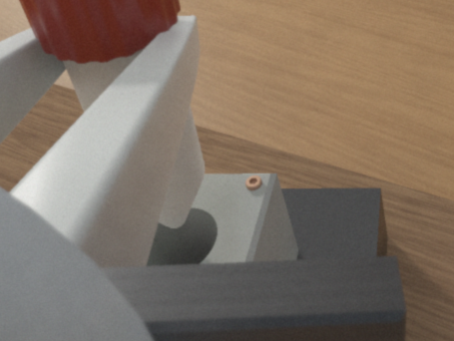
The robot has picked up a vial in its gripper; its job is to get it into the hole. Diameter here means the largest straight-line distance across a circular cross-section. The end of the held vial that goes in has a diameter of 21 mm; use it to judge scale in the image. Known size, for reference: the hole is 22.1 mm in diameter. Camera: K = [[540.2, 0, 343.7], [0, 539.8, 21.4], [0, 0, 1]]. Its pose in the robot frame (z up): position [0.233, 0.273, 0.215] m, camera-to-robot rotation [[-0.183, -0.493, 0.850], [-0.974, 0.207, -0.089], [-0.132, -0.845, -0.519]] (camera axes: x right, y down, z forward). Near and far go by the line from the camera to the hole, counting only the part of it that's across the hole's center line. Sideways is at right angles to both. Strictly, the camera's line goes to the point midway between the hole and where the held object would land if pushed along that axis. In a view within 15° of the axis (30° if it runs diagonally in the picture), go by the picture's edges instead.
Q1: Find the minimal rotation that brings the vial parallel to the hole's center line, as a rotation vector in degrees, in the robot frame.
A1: [-7, 7, 0]
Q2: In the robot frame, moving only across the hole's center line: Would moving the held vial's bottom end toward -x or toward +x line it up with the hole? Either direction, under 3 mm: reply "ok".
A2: ok
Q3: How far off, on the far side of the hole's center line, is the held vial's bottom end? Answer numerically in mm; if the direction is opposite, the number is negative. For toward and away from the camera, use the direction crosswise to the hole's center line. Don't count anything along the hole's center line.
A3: 1.8
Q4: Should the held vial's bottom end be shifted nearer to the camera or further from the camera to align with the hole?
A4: Nearer
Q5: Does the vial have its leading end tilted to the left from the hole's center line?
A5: Yes
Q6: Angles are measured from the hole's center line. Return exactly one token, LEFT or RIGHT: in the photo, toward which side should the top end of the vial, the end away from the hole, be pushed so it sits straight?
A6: LEFT
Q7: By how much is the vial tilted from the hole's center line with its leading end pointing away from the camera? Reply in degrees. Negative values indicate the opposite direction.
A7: 9
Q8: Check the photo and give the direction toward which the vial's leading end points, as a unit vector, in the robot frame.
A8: [0.12, 0.11, -0.99]
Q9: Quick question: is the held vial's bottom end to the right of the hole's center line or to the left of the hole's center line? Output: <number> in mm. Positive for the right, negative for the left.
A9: 1.9
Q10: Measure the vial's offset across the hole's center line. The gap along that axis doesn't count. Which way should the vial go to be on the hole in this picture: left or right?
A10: left
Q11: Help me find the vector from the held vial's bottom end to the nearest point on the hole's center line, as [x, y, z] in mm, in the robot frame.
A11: [-2.4, 1.1, 0.0]
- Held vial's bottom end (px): (176, 219)
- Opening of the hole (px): (177, 241)
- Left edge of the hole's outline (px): (137, 263)
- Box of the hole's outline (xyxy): [135, 208, 217, 278]
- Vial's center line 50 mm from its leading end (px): (132, 86)
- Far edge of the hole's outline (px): (165, 214)
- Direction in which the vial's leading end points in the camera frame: [0.00, 0.79, 0.61]
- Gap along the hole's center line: 5.6 mm
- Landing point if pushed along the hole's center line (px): (181, 232)
